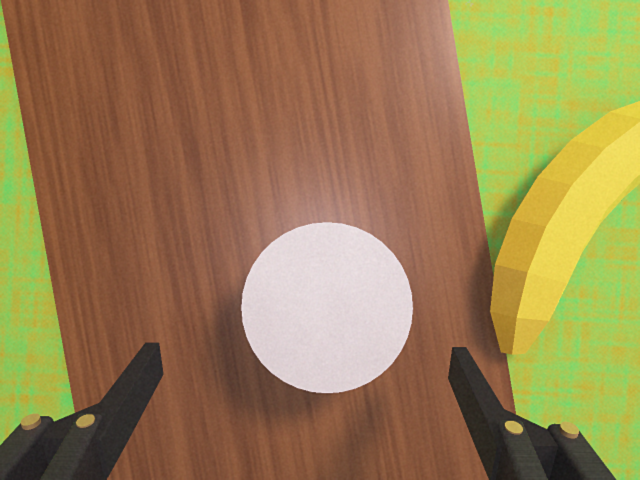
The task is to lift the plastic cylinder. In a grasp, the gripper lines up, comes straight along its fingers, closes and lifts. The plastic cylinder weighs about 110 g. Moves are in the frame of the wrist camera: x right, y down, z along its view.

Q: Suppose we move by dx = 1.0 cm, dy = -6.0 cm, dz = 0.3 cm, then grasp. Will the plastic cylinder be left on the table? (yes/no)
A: yes

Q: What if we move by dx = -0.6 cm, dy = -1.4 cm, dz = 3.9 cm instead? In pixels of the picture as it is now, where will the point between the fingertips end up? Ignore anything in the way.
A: [296, 306]

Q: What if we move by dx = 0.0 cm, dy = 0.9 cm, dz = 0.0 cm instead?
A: [305, 385]

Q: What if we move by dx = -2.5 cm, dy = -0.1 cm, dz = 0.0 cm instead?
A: [238, 357]
